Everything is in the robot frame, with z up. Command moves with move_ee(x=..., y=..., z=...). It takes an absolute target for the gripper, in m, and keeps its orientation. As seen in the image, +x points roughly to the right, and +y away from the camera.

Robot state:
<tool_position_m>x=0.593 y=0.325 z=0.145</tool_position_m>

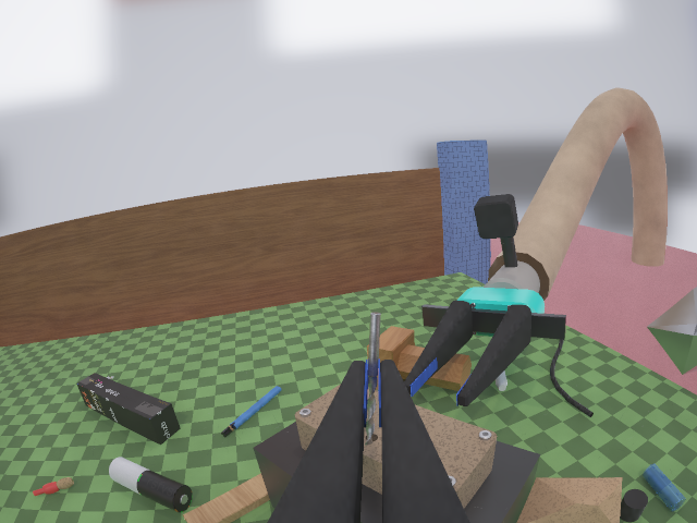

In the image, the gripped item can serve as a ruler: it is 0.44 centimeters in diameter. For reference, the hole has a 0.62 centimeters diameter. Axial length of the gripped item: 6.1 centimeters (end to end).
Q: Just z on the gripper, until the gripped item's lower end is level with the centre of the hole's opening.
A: move_ee(x=0.593, y=0.325, z=0.138)
